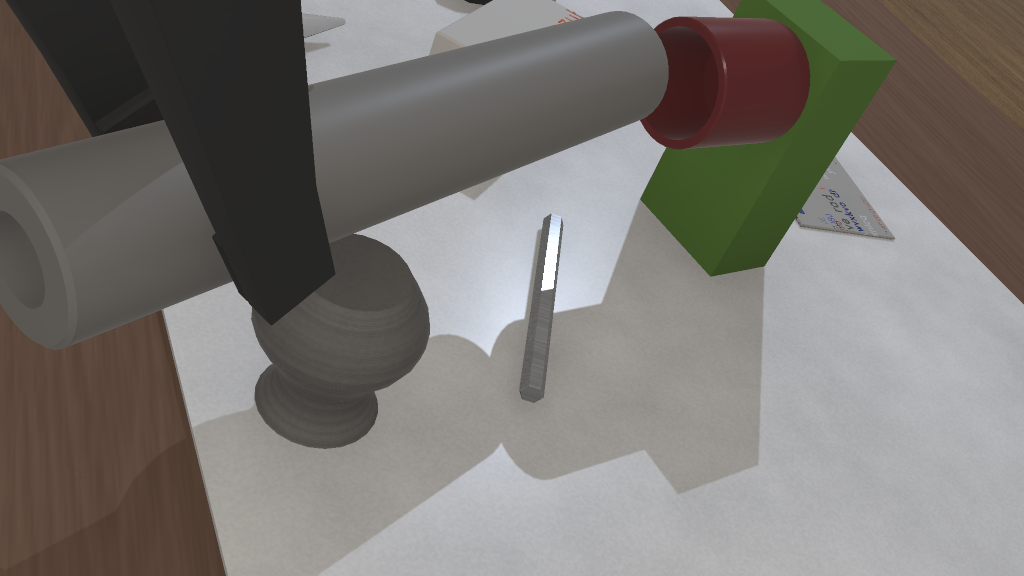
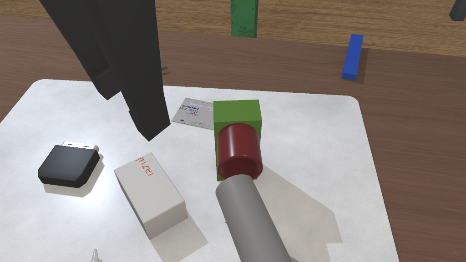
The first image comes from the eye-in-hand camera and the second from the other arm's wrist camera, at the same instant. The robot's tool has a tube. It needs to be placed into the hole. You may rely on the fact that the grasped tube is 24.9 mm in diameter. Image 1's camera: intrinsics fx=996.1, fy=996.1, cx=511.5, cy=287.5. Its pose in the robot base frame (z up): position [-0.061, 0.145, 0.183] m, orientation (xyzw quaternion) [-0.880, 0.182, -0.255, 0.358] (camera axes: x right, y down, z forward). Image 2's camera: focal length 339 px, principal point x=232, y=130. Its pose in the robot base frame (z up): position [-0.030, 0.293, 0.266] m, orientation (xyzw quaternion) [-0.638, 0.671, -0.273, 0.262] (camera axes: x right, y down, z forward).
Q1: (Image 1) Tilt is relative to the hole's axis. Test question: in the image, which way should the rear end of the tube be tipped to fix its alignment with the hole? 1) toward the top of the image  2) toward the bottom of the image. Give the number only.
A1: 1
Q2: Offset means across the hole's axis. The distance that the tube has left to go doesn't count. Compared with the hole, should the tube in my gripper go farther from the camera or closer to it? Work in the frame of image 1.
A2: It should go closer to the camera.
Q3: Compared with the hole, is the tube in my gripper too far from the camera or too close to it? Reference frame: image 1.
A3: It's too far from the camera.
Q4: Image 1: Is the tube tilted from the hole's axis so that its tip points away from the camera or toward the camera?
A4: away
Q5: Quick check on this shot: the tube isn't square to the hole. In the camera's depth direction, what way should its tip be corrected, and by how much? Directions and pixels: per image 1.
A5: Toward the camera, 14°
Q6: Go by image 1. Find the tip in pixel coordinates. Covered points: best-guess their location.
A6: x=620, y=67
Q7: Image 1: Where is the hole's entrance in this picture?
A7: x=676, y=83
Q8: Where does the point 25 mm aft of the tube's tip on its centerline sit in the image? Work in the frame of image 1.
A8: x=553, y=89
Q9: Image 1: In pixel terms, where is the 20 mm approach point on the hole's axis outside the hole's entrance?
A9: x=611, y=85
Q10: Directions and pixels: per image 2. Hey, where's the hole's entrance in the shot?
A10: x=240, y=170
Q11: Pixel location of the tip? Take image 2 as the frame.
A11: x=234, y=187
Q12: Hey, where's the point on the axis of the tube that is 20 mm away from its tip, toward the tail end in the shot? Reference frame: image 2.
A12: x=245, y=214
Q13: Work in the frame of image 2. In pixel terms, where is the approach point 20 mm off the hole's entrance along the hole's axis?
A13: x=242, y=195
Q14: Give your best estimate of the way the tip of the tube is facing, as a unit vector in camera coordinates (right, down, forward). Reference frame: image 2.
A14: [-0.33, -0.67, 0.66]
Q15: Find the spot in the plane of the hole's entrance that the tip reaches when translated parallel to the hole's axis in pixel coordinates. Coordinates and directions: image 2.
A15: x=233, y=169
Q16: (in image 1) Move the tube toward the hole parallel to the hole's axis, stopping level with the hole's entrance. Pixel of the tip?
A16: x=666, y=67
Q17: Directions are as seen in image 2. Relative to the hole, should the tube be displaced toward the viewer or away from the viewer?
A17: Away from the viewer
